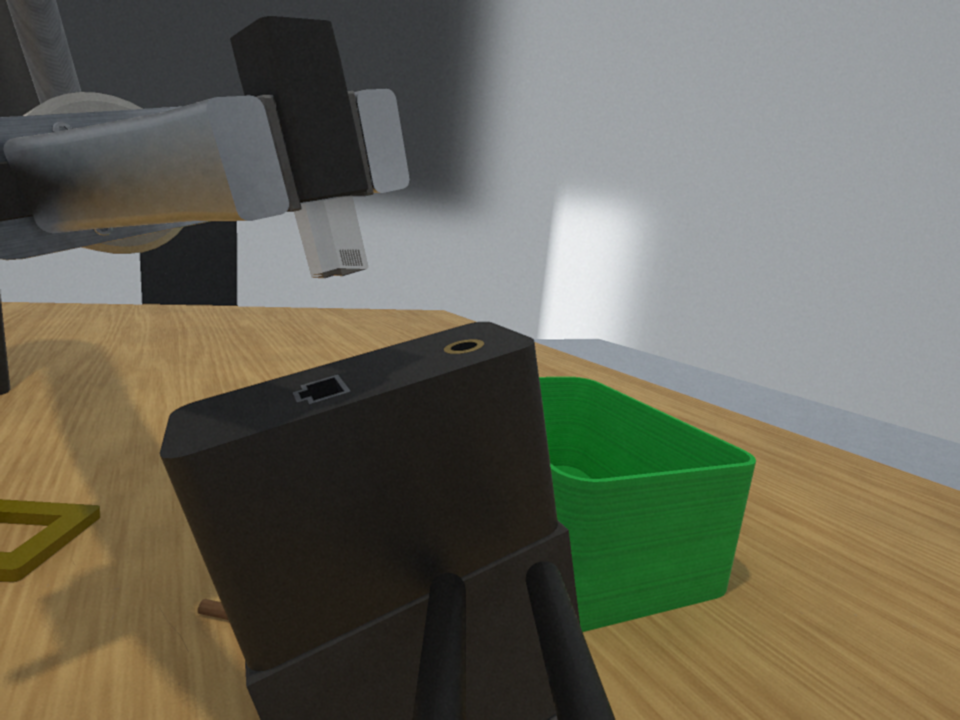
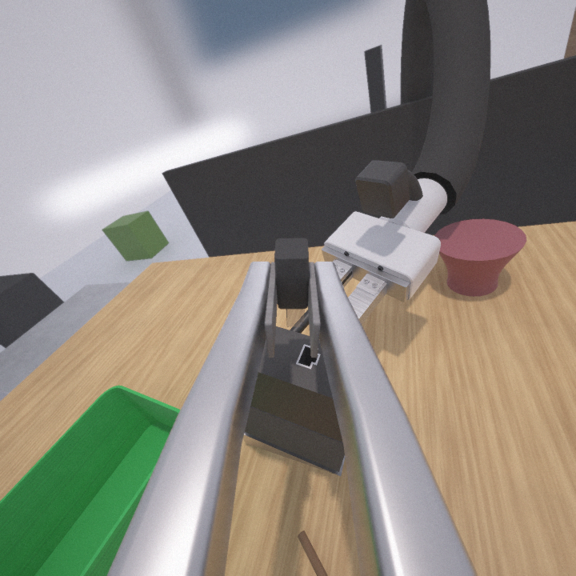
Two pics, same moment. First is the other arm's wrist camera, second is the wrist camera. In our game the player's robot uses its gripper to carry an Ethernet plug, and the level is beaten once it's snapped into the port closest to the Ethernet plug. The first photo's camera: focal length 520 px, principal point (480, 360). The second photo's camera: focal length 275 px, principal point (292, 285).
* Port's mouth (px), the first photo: (324, 388)
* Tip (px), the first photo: (340, 271)
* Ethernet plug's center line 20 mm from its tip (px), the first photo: (315, 172)
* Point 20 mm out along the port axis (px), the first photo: (300, 303)
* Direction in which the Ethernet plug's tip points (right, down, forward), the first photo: [0.15, 0.92, 0.35]
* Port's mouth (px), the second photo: (307, 356)
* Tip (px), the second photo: (293, 318)
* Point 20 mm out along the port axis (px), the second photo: (307, 334)
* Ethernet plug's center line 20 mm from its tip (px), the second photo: (292, 290)
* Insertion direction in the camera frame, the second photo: [0.03, 0.73, 0.69]
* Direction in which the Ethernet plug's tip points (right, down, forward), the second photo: [0.02, 0.74, 0.67]
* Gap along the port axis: 25.2 mm
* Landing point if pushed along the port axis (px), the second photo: (294, 346)
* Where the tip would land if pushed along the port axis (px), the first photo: (367, 381)
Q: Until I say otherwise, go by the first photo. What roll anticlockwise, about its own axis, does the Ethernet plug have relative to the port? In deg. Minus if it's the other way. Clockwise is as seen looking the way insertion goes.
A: 21
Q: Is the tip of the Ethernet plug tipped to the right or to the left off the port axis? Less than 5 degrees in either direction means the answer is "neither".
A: neither
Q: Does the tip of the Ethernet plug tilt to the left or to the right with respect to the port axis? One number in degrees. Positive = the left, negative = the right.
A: 0
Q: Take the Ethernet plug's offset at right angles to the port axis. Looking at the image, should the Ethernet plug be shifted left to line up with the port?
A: Yes
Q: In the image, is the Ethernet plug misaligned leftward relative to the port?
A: No
